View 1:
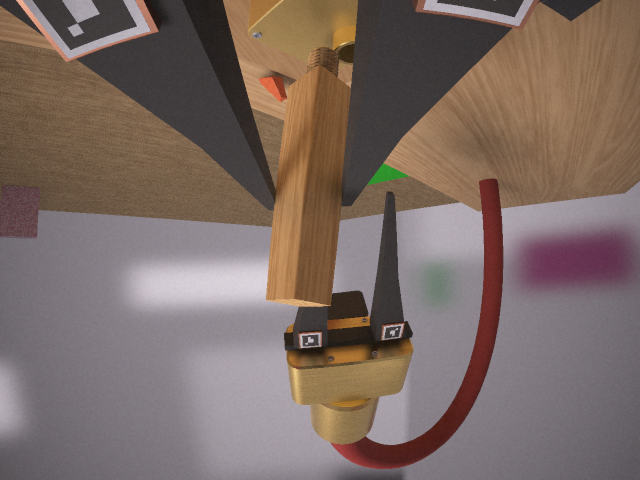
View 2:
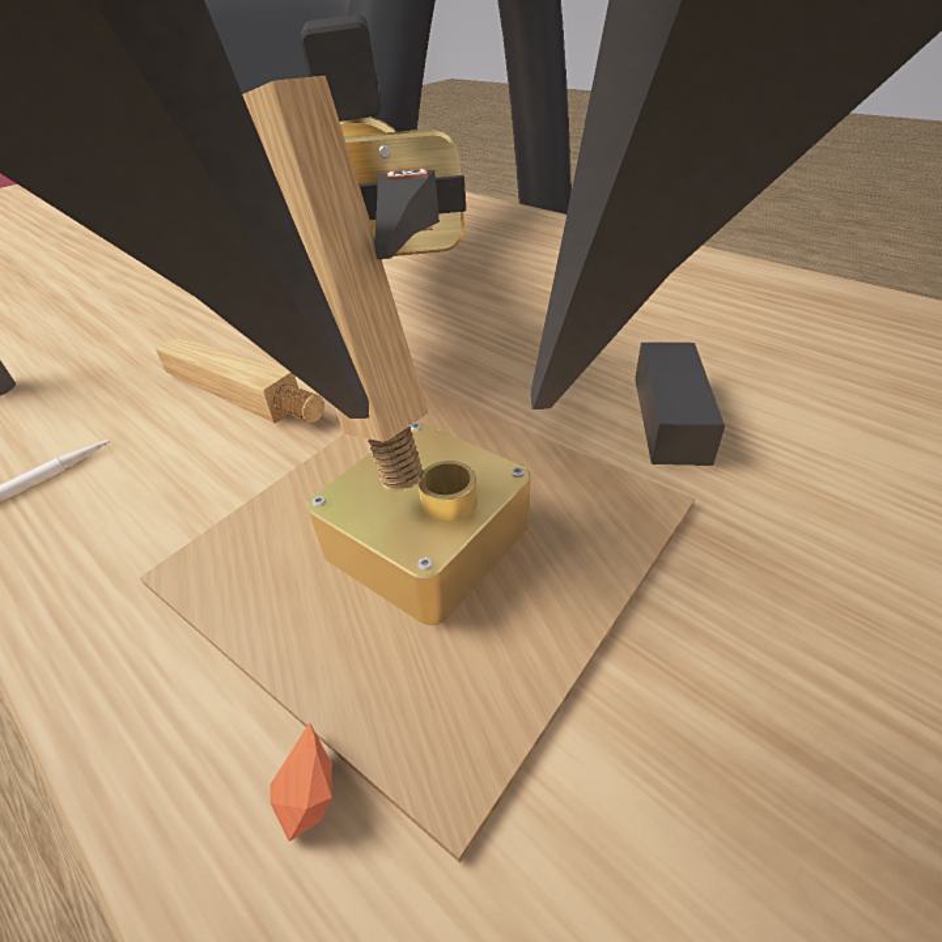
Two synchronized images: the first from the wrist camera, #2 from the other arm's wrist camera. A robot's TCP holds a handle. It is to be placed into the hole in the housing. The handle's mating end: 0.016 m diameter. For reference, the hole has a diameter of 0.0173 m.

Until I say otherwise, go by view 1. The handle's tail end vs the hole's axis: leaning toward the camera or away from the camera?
Toward
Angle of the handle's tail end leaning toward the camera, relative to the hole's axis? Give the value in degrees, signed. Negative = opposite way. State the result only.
+14
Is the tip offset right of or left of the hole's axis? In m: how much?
Left, 0.016 m
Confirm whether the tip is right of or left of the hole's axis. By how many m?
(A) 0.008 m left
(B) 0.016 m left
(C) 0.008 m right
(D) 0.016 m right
B
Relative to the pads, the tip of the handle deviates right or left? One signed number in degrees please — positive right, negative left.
+8
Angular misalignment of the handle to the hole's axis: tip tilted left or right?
Right
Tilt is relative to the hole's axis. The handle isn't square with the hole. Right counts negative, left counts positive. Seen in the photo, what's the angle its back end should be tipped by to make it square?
-6°
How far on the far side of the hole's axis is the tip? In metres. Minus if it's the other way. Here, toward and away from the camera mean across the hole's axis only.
-0.002
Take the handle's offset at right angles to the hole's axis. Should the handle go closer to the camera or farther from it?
Farther
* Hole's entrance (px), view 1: (354, 53)
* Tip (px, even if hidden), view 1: (324, 57)
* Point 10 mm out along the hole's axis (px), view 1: (356, 68)
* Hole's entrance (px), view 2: (447, 478)
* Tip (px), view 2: (403, 480)
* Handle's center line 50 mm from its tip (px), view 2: (363, 348)
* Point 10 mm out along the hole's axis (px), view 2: (444, 458)
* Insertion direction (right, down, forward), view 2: [0.05, 0.75, 0.66]
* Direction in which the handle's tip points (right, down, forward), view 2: [0.20, 0.85, 0.48]
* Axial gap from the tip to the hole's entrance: 0.002 m
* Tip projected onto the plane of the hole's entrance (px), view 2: (404, 484)
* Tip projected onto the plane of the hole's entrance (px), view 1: (323, 54)
